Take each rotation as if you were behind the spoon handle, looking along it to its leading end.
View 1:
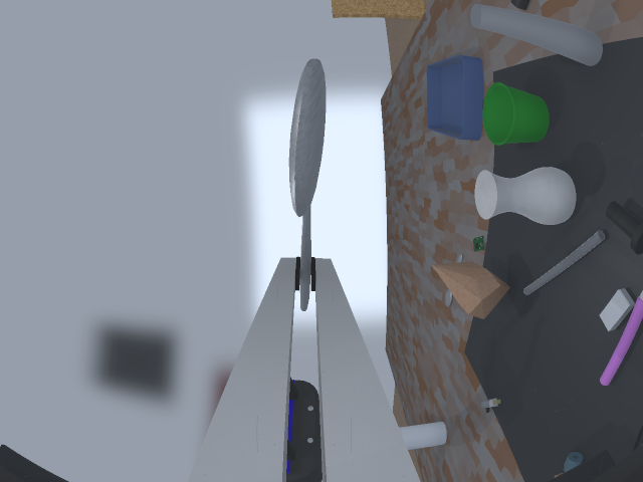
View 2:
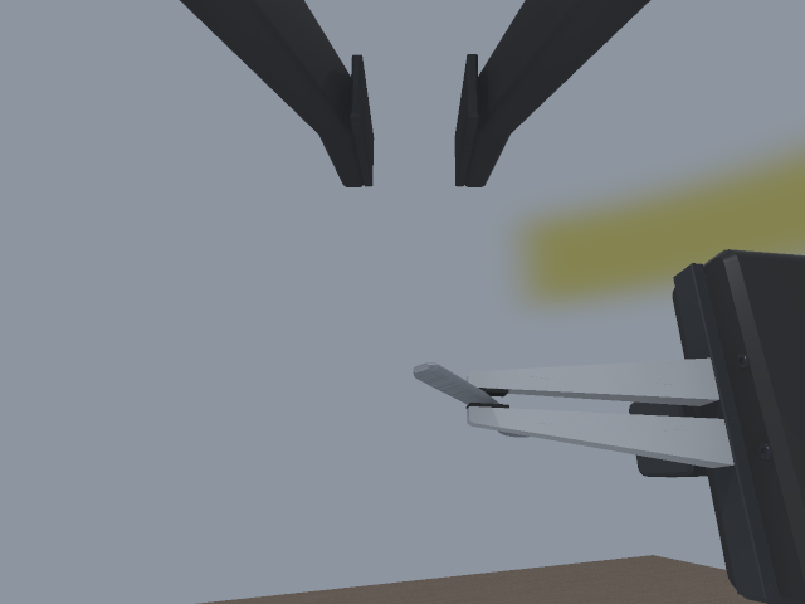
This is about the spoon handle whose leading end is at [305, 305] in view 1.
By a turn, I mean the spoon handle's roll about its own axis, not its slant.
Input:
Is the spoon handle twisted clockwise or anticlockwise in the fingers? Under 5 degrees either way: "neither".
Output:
clockwise
